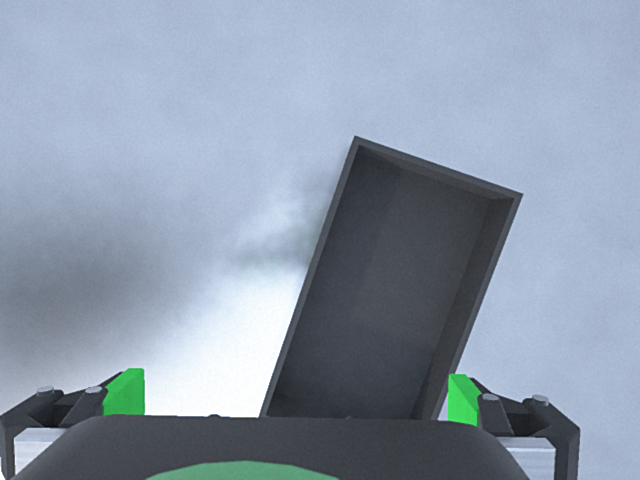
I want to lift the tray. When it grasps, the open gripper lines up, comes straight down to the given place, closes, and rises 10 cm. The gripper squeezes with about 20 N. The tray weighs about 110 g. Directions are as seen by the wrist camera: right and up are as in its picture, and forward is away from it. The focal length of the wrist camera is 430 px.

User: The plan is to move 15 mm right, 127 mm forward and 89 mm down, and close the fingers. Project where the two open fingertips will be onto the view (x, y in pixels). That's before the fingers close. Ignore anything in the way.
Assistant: (246, 458) and (412, 461)

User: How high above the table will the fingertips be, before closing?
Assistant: 14 mm

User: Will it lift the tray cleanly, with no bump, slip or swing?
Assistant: No

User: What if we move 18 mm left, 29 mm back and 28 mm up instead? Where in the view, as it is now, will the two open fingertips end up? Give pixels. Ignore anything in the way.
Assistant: (45, 331) and (415, 337)

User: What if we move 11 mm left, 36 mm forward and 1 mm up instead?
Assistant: (153, 360) and (398, 364)

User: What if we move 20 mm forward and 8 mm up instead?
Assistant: (165, 355) and (433, 359)

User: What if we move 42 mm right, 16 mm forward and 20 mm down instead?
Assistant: (267, 426) and (541, 432)

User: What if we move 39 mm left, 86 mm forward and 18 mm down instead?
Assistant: (138, 368) and (332, 371)

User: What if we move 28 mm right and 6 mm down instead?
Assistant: (223, 408) and (526, 413)

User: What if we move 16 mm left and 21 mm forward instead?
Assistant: (128, 373) and (394, 377)

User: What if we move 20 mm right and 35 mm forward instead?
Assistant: (222, 363) and (470, 367)
